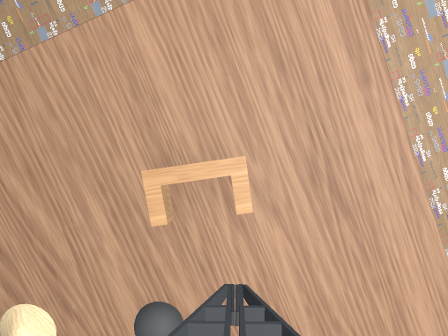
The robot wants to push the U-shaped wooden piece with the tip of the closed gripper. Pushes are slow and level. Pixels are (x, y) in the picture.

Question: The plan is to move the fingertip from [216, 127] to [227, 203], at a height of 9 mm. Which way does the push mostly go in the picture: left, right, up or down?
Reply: down

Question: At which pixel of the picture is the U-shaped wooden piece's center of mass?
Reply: [198, 183]

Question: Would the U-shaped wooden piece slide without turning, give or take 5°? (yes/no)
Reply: no
